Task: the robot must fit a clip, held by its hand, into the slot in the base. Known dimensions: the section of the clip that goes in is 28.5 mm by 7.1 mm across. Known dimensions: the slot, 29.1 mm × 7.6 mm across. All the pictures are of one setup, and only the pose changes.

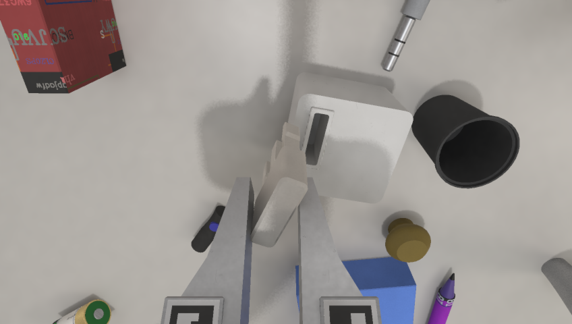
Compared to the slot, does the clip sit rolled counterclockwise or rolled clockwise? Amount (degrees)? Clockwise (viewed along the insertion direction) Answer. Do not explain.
Clockwise, 13°
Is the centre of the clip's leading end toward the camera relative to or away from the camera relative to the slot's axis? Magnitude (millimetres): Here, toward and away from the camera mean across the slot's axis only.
Toward, 3.5 mm
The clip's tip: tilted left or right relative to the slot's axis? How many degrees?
Right, 1°
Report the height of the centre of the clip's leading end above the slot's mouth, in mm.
12.2 mm

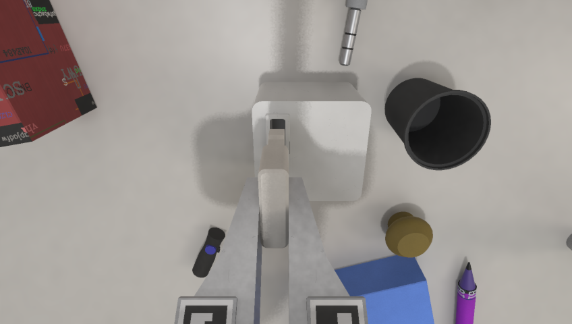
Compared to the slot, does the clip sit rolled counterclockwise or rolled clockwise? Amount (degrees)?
0°
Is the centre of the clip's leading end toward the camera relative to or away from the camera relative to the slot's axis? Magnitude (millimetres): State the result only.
0.0 mm
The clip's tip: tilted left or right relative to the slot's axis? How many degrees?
0°
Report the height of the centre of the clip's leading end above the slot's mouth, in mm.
9.5 mm

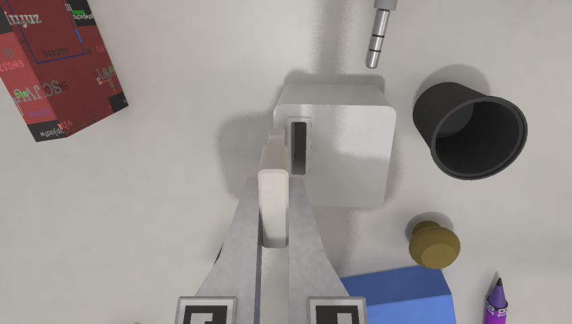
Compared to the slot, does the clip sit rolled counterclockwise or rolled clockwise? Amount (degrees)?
0°
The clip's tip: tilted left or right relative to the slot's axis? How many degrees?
Left, 5°
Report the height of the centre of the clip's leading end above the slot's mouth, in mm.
8.7 mm

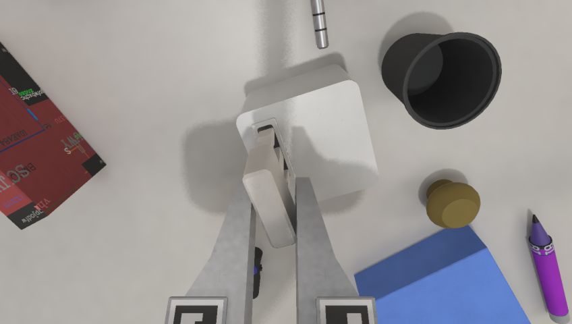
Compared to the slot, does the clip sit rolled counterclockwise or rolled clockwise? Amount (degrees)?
0°
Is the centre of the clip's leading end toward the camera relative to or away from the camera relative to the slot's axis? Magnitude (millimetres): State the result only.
Toward, 0.1 mm
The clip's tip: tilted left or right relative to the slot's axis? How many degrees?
0°
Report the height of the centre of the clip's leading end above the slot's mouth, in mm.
0.3 mm

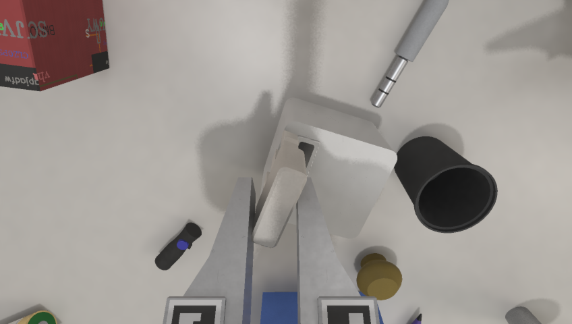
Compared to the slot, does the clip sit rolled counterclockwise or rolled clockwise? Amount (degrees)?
Clockwise, 4°
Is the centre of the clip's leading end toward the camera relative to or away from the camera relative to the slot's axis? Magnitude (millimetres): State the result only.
Toward, 8.1 mm
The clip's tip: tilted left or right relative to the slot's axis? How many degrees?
Right, 1°
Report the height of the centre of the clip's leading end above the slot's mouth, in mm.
1.9 mm

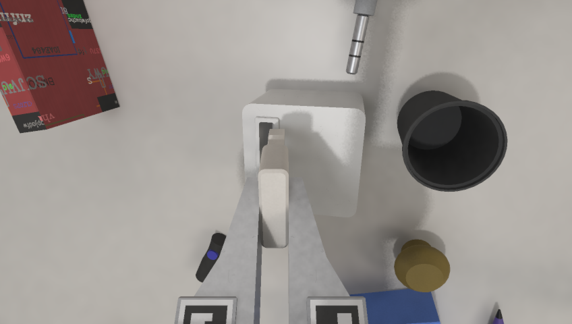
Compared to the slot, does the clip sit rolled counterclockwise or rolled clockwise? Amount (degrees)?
0°
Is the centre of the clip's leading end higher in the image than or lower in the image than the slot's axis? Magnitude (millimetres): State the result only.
0.0 mm
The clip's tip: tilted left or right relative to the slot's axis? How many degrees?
Left, 11°
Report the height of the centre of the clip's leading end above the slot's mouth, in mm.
3.3 mm
